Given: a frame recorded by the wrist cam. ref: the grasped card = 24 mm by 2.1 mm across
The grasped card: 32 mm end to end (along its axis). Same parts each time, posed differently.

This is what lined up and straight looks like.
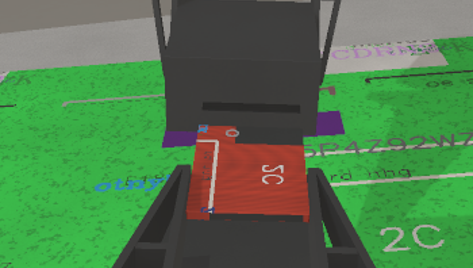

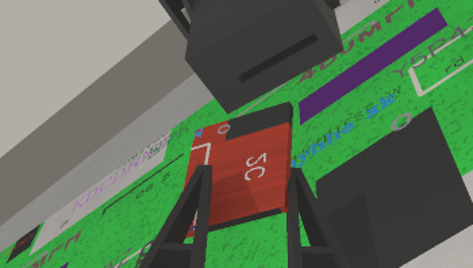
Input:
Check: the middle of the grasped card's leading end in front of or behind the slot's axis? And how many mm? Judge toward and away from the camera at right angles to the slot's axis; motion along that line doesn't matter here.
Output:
In front, 0.8 mm
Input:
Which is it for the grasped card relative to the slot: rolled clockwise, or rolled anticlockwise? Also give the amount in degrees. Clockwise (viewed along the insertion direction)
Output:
Clockwise, 8.4 deg
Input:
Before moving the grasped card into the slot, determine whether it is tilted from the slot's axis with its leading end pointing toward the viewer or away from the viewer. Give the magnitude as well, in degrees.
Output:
Toward, 7.6 deg
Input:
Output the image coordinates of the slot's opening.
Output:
x=277, y=58
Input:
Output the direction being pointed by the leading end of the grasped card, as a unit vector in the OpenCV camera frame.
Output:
[0.04, -0.62, 0.78]

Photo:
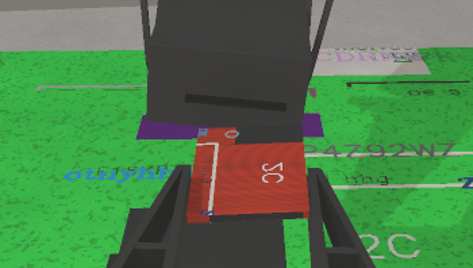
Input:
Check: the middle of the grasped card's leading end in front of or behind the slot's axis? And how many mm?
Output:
Behind, 3.9 mm
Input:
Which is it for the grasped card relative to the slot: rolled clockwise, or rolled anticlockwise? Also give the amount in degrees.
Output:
Anticlockwise, 8.9 deg
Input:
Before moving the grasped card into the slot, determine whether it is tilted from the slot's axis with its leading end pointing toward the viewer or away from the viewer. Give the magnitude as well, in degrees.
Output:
0.0 deg
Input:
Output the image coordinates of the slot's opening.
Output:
x=236, y=102
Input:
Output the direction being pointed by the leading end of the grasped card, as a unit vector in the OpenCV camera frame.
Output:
[-0.02, -0.49, 0.87]

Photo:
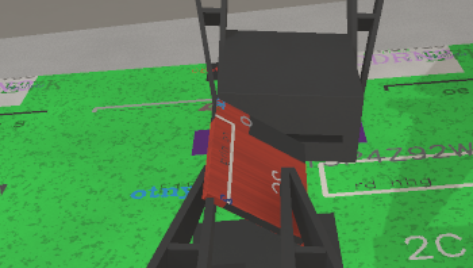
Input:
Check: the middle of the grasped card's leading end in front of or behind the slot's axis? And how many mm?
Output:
In front, 16.9 mm
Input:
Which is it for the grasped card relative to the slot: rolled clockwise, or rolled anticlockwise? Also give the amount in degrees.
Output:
Clockwise, 31.1 deg
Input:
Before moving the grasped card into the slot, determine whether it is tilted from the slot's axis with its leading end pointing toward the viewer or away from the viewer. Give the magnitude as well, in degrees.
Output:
Toward, 3.4 deg
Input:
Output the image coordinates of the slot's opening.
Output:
x=297, y=138
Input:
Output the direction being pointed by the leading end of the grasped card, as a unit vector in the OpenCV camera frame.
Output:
[-0.01, -0.56, 0.83]

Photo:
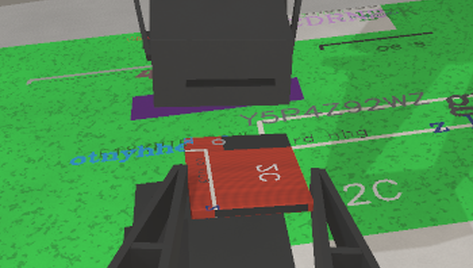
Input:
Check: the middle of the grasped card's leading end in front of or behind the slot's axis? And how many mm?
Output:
In front, 2.7 mm
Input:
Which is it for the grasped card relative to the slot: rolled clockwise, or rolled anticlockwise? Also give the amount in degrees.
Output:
0.0 deg
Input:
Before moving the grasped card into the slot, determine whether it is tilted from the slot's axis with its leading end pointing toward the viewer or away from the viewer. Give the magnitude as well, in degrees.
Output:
Away, 9.1 deg
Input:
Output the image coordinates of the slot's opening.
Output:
x=231, y=82
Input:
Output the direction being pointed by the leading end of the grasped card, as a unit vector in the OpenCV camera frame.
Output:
[-0.16, -0.38, 0.91]

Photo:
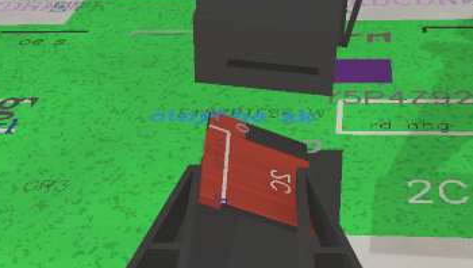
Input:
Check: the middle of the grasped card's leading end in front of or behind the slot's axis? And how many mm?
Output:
0.0 mm
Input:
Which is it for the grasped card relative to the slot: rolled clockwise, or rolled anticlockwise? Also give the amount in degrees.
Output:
Clockwise, 20.5 deg
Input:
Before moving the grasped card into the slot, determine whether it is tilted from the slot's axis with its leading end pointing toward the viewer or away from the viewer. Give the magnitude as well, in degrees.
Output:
Away, 7.6 deg
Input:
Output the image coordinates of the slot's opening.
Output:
x=272, y=67
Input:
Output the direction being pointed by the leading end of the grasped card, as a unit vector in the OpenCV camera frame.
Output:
[-0.02, -0.49, 0.87]

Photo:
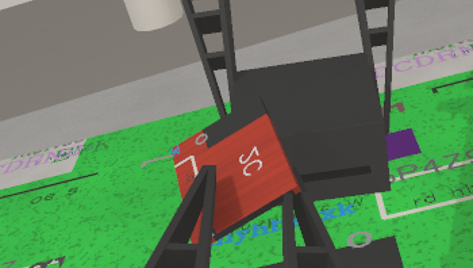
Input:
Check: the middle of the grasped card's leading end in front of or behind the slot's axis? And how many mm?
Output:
In front, 17.4 mm
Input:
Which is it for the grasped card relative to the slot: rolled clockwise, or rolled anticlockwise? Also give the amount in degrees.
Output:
Anticlockwise, 20.2 deg
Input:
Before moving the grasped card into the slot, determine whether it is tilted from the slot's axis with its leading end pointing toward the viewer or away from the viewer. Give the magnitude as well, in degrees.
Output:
Toward, 5.5 deg
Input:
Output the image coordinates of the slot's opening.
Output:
x=322, y=175
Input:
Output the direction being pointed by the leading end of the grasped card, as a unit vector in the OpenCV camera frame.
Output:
[-0.25, -0.55, 0.80]

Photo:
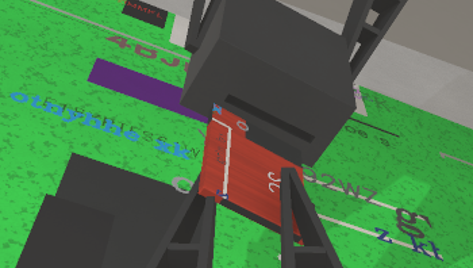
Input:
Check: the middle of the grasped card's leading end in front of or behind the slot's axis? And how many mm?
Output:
In front, 1.6 mm
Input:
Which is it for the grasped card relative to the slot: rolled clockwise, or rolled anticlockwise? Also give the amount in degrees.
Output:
Clockwise, 3.0 deg
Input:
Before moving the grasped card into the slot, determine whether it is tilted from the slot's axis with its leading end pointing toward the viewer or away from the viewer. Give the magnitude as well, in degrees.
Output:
Away, 2.1 deg
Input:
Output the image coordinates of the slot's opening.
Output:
x=270, y=119
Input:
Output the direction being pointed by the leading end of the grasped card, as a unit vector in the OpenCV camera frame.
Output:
[-0.02, -0.49, 0.87]
